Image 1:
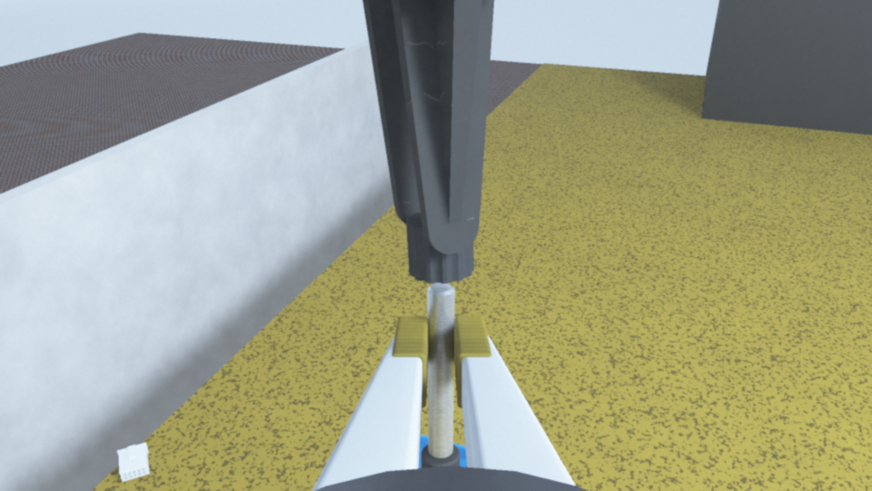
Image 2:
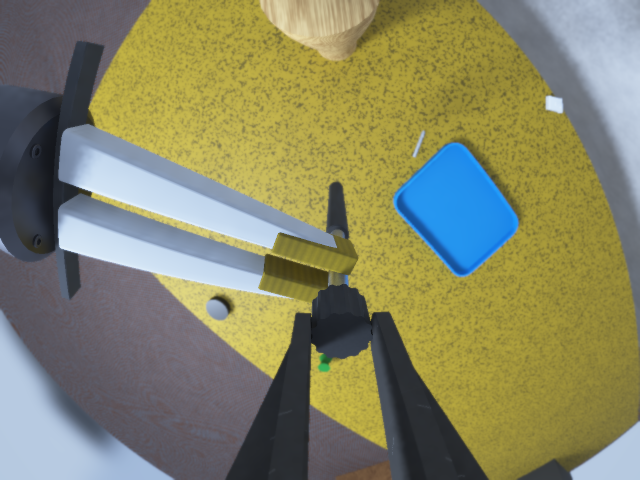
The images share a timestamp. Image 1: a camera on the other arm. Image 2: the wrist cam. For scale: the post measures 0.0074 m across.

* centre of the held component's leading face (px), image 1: [441, 270]
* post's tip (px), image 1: [441, 286]
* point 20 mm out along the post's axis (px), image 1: [441, 216]
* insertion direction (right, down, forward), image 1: [0.00, 0.93, 0.38]
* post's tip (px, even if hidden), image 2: [338, 298]
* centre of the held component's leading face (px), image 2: [338, 307]
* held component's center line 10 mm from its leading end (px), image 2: [340, 327]
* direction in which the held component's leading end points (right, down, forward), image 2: [0.00, -0.37, 0.93]
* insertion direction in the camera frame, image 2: [0.05, -0.39, 0.92]
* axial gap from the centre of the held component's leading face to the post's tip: 4.7 mm
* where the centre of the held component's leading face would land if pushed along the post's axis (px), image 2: [338, 298]
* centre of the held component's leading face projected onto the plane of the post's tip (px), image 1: [441, 286]
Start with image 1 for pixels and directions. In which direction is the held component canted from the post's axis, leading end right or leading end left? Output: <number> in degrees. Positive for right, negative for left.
+2
